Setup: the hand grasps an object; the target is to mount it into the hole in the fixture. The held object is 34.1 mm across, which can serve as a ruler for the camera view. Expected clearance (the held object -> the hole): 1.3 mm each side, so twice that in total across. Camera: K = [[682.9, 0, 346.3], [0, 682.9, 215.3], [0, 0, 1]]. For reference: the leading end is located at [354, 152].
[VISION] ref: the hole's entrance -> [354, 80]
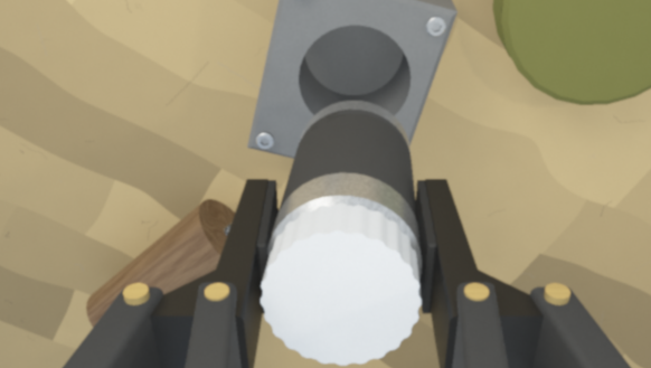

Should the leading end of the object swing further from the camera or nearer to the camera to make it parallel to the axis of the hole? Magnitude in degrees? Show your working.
Leading end at [354, 152]
50 mm back along its center line: [347, 228]
If it were straight, that would be at [356, 244]
The difference has a component of 15.4 px nearer to the camera
At about 3.41 px/mm, that's 15.4 / 3.41 = 4.5 mm
Its tail end leans asin(4.5 / 50) = 5° that way, so its leading end points further from the camera
=> 5° nearer
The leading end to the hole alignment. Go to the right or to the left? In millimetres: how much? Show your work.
Leading end at [354, 152], hole at [354, 80]
Gap along the axis ≈ 24.2 mm
Pushed straight in, it lands at [353, 119]
Its miss has a component of 1.9 px to the left
Scale that way ≈ 3.02 px/mm
Offset = 1.9 / 3.02 = 0.6 mm
=> 0.6 mm right
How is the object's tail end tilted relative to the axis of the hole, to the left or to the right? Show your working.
Leading end at [354, 152]
50 mm back along its center line: [347, 228]
If it were straight, that would be at [356, 244]
The difference has a component of 8.7 px to the left
At about 4.11 px/mm, that's 8.7 / 4.11 = 2.1 mm
Its tail end leans asin(2.1 / 50) = 2° that way, so its leading end points to the right
=> left
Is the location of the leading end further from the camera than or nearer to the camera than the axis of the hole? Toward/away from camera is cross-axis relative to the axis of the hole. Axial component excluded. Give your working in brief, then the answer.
Leading end at [354, 152], hole at [354, 80]
Gap along the axis ≈ 24.2 mm
Pushed straight in, it lands at [353, 119]
Its miss has a component of 38.4 px further from the camera
Scale that way ≈ 2.82 px/mm
Offset = 38.4 / 2.82 = 13.6 mm
=> further
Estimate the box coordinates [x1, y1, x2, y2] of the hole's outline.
[298, 25, 410, 131]
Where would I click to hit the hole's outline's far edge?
[355, 132]
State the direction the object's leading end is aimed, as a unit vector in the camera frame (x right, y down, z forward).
[0.04, -0.46, 0.89]
